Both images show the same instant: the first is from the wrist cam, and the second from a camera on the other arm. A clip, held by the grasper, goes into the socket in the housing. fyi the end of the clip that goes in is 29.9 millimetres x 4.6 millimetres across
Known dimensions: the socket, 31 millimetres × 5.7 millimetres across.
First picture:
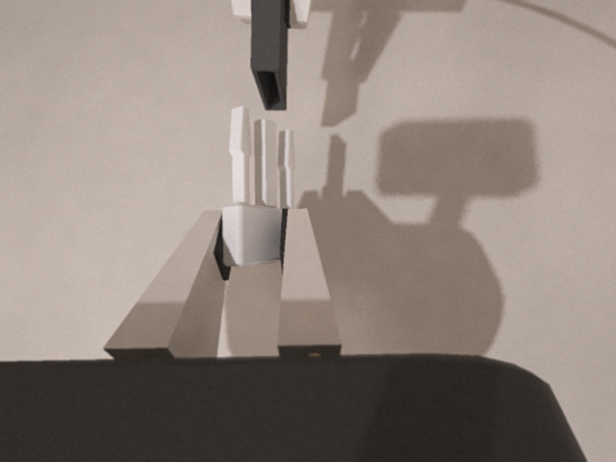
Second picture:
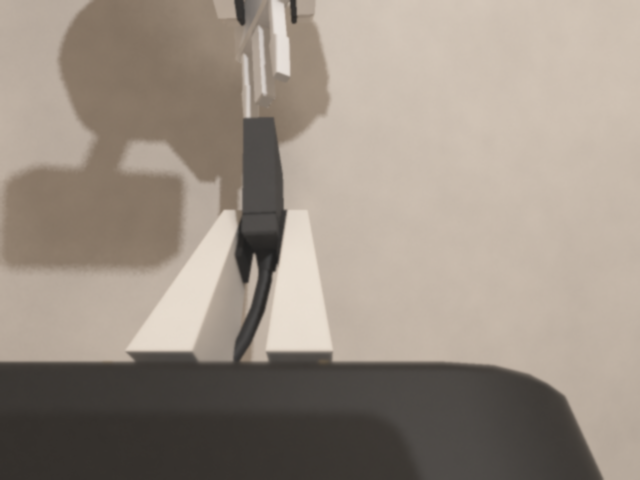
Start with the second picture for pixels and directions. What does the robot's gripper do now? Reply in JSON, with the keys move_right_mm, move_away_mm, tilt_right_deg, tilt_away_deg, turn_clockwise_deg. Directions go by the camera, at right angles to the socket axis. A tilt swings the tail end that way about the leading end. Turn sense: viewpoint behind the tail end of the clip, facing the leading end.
{"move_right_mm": 0.1, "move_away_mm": 7.7, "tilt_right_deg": 2, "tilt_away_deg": 1, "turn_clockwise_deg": 31}
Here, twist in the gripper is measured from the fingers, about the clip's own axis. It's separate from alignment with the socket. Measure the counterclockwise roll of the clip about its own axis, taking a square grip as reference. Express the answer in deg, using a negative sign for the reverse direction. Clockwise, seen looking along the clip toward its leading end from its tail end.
31
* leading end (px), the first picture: (265, 121)
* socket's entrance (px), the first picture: (271, 93)
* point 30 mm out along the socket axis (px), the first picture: (269, 176)
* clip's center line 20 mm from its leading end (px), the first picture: (266, 181)
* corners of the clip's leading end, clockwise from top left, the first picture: (230, 109), (242, 105), (293, 131), (283, 134)
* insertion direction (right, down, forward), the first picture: [0.02, -1.00, 0.01]
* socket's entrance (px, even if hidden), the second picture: (266, 149)
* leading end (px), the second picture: (265, 101)
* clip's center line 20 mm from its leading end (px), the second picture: (262, 52)
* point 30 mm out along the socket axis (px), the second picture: (265, 77)
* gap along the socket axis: 13 mm
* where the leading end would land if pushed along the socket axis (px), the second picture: (265, 135)
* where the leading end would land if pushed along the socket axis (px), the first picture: (266, 83)
